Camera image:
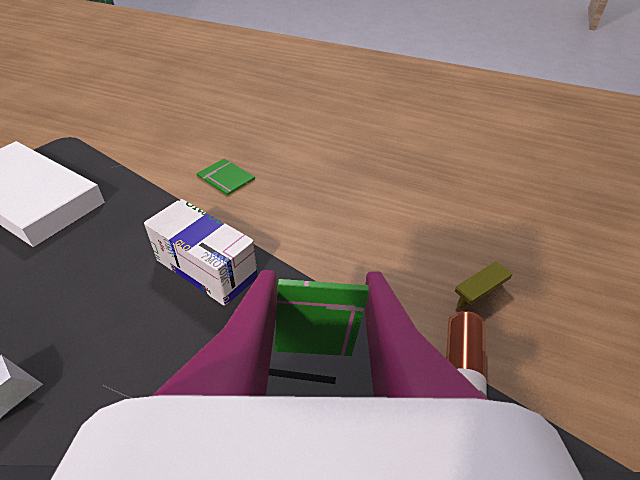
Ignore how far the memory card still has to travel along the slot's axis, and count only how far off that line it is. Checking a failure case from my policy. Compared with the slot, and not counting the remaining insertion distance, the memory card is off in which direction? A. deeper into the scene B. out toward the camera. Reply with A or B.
A
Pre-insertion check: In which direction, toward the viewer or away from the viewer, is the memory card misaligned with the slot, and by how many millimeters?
Away from the viewer, 0.6 mm
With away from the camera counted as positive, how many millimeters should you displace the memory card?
-0.6 mm
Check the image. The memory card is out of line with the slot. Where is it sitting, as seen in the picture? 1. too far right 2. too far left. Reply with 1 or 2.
1
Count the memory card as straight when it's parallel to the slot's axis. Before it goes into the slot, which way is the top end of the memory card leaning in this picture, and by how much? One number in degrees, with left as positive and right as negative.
-5°
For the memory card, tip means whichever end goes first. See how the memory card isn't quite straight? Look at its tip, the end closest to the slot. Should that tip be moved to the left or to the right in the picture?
Right
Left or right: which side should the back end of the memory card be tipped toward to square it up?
Left
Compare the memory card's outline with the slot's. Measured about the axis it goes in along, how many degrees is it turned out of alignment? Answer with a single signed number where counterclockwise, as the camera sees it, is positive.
+8 degrees
